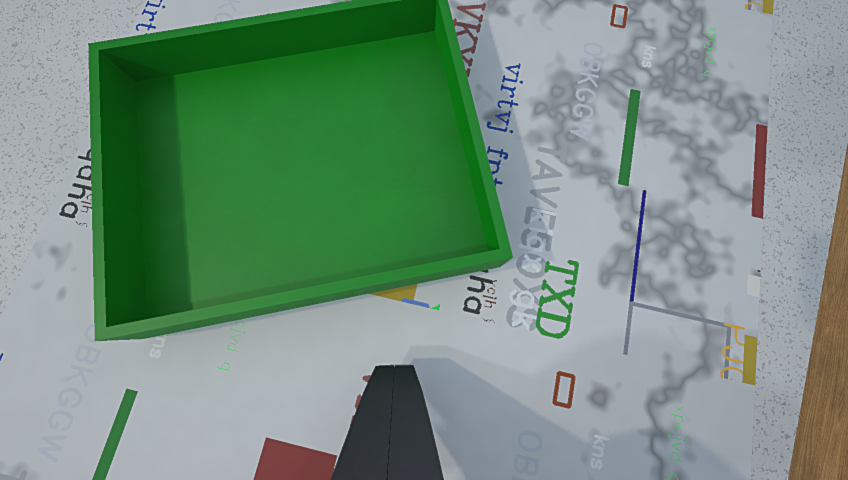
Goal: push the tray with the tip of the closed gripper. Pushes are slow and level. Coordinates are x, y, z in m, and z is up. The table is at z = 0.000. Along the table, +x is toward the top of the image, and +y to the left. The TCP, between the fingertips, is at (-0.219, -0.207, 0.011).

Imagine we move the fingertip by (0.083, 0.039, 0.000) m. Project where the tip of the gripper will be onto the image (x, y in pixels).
(305, 163)

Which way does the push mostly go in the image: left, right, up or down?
up

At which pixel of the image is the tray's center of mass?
(301, 162)

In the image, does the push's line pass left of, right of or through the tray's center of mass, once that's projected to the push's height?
Through it

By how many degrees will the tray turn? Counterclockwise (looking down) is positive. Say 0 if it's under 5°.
0

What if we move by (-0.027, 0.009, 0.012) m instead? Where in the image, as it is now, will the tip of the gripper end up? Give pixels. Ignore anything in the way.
(363, 459)

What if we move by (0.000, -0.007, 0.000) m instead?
(415, 370)

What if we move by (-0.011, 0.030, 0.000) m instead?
(312, 403)
